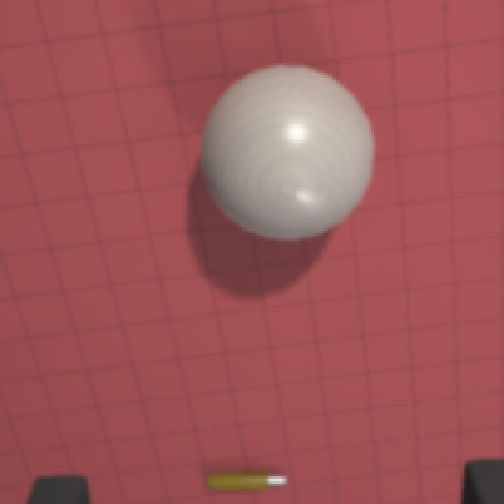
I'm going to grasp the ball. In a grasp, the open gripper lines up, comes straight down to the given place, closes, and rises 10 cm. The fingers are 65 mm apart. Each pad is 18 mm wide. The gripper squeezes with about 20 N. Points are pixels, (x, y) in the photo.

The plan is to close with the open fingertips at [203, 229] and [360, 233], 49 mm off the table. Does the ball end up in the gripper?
No
